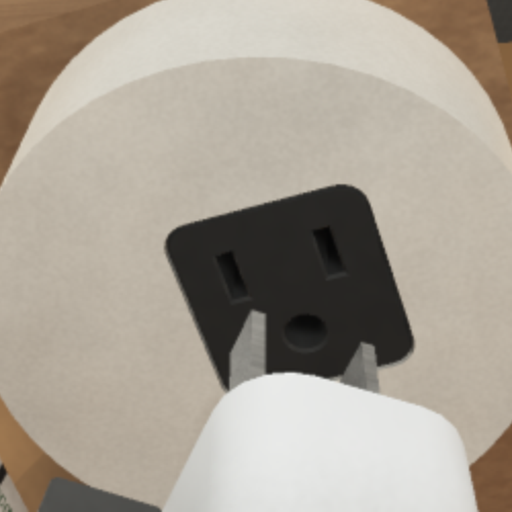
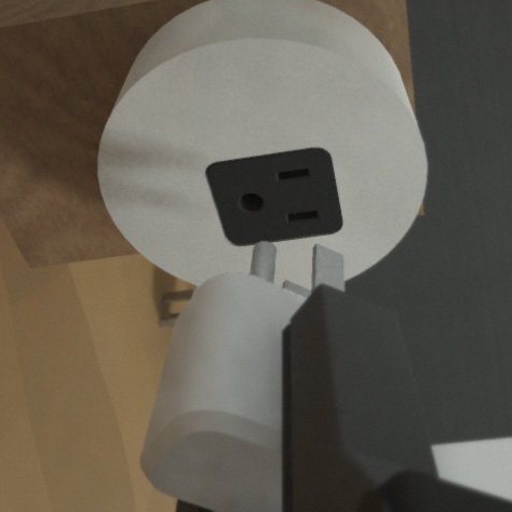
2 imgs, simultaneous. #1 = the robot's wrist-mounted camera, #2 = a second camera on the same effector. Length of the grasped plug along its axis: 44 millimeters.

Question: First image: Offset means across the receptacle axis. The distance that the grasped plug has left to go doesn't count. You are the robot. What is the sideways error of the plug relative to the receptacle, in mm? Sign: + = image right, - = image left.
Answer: -1 mm
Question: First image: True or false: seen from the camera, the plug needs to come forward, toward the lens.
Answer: False
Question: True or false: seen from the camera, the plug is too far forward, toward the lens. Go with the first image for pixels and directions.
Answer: True
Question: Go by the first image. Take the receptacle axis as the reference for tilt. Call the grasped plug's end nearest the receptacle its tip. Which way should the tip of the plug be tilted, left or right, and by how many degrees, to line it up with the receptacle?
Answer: Right, 2 degrees
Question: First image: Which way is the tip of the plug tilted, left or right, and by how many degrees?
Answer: Left, 2 degrees
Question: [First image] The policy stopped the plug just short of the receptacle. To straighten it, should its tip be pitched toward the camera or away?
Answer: Its tip should be pitched away from the camera.
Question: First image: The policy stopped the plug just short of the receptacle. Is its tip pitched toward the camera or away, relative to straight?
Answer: Its tip is pitched toward the camera.
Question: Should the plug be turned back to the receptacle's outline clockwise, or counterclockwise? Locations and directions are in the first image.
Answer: counterclockwise
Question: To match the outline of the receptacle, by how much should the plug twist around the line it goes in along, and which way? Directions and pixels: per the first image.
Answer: Anticlockwise, 39°.
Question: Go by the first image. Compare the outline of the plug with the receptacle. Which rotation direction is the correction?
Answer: Counterclockwise
